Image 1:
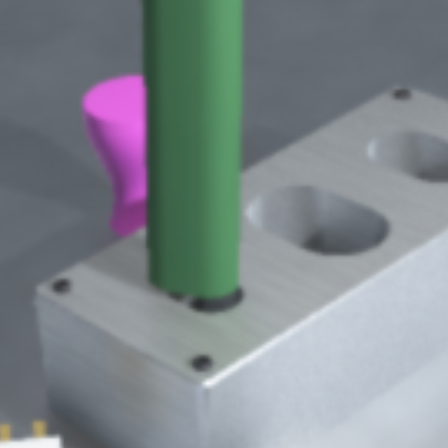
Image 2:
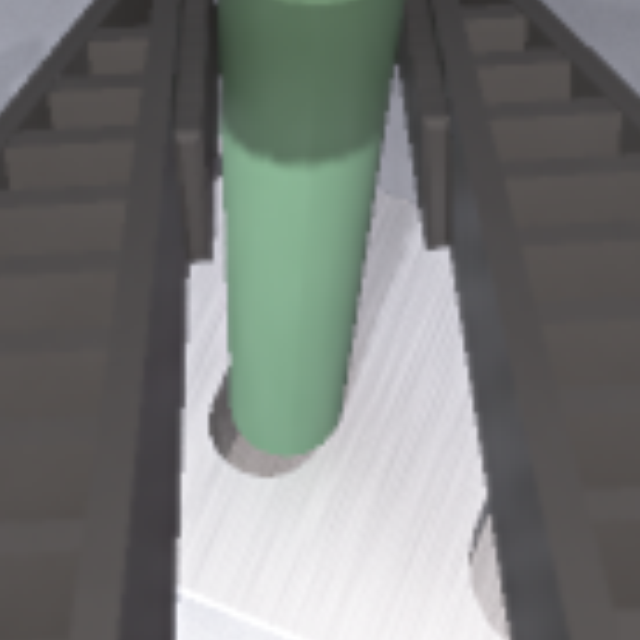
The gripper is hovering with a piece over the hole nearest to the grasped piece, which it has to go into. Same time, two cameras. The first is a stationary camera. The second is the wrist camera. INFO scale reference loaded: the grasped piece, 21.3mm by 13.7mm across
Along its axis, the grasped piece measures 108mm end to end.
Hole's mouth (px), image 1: (200, 289)
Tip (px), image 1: (193, 279)
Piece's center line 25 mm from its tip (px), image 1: (192, 182)
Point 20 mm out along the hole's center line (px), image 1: (196, 214)
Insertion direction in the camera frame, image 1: [0.11, 0.82, 0.56]
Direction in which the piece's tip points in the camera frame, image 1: [0.06, 0.85, 0.53]
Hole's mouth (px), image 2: (278, 392)
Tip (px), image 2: (285, 370)
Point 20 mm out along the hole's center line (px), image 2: (271, 332)
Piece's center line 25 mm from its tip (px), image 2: (289, 297)
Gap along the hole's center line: 1.8 mm
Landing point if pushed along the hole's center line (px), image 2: (286, 375)
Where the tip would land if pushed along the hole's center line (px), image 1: (193, 285)
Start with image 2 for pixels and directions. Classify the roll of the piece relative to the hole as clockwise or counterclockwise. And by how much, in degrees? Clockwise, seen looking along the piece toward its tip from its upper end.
25.4° counterclockwise
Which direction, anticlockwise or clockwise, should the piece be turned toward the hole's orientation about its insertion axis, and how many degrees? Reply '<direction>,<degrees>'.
clockwise,25.4
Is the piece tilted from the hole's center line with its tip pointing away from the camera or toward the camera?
Away
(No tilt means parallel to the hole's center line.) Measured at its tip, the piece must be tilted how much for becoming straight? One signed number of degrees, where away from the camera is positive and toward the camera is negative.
-1.9°
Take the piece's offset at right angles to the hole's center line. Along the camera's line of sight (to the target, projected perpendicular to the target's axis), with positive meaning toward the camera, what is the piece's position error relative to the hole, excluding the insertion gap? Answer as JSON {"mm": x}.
{"mm": -2.0}
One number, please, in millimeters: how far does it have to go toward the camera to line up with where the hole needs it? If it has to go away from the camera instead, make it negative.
+2.0 mm
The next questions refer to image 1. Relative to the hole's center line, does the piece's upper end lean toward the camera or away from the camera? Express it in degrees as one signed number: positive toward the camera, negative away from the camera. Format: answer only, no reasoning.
-2.3
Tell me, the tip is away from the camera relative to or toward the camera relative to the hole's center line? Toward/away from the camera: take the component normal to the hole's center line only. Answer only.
Away
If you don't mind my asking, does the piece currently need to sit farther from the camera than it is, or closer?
closer
